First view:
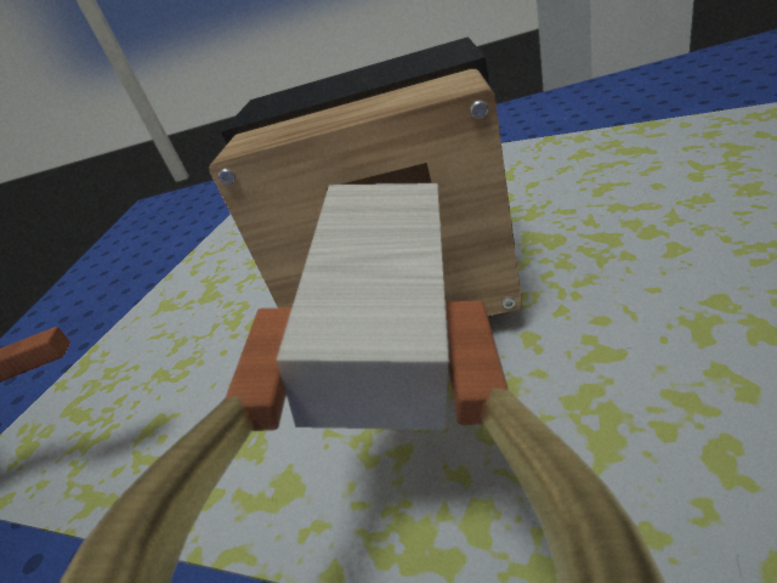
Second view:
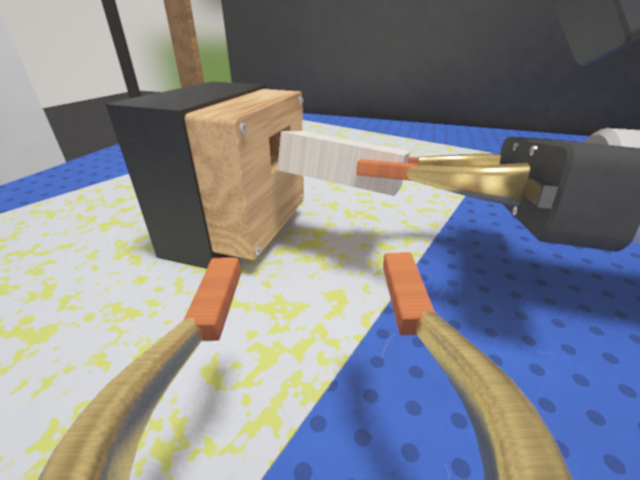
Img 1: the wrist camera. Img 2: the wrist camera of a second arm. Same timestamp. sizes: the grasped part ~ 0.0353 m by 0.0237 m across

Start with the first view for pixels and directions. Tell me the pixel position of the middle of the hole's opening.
x=384, y=206
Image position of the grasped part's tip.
x=384, y=215
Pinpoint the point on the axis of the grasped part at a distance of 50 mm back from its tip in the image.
x=374, y=315
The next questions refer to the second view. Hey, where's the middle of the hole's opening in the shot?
x=281, y=148
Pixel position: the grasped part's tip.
x=291, y=149
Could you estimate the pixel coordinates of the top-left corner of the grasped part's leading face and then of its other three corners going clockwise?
x=281, y=131, x=303, y=131, x=299, y=164, x=277, y=170
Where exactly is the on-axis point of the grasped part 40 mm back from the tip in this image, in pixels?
x=347, y=161
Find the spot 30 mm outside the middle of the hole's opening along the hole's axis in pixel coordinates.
x=323, y=153
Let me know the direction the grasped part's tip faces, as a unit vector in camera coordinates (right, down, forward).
[-0.93, -0.26, 0.25]
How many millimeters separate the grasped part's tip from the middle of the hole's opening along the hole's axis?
7.1 mm
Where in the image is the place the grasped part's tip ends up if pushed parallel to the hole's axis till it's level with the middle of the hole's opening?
x=281, y=148
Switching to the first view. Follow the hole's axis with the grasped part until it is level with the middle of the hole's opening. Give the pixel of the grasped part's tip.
x=384, y=206
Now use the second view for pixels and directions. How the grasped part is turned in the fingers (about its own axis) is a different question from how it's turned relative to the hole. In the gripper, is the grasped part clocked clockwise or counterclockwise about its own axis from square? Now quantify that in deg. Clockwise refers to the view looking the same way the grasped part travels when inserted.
0°
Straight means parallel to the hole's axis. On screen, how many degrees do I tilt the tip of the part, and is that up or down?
5°, down
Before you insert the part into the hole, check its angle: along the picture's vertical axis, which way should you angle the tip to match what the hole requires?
Down
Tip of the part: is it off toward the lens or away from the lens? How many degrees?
Away from the lens, 2°
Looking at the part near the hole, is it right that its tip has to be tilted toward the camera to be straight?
Yes
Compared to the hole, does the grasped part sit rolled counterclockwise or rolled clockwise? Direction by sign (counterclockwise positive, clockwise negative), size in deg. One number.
-13
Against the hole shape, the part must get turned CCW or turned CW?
CCW
